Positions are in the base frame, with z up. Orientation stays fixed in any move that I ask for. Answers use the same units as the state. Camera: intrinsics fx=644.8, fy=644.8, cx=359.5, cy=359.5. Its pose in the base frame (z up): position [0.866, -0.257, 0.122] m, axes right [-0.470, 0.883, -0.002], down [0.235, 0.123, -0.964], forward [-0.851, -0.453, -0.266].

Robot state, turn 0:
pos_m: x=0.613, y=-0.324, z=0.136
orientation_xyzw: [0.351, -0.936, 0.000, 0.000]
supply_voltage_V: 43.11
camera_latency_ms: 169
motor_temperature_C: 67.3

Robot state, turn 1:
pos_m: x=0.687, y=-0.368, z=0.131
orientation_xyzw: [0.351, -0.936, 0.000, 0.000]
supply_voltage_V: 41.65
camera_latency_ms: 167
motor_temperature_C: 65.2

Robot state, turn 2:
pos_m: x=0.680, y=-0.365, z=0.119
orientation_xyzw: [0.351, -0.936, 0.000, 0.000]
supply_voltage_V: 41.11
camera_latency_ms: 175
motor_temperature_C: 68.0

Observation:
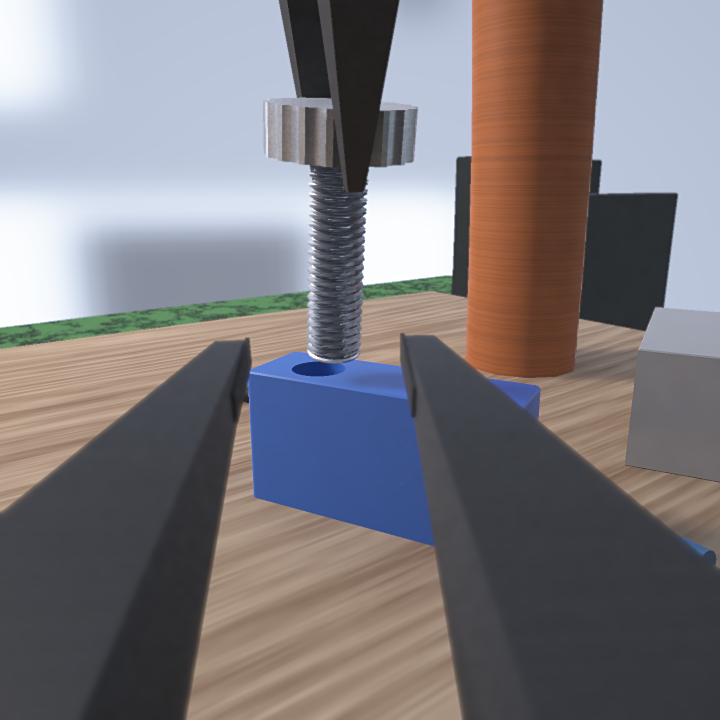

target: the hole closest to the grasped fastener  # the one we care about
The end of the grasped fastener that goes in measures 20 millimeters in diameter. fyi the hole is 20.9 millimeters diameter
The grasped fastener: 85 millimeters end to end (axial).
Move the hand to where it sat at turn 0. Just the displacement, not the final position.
x=-0.067, y=0.041, z=0.017
